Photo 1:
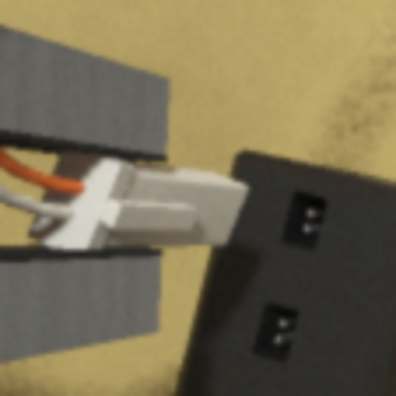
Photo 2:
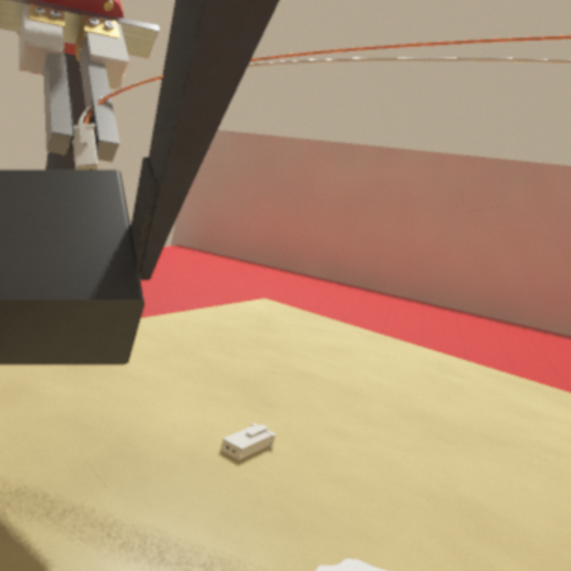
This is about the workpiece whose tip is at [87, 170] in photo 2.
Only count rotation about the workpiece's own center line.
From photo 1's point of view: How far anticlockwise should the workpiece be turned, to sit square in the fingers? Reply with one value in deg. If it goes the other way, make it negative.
19
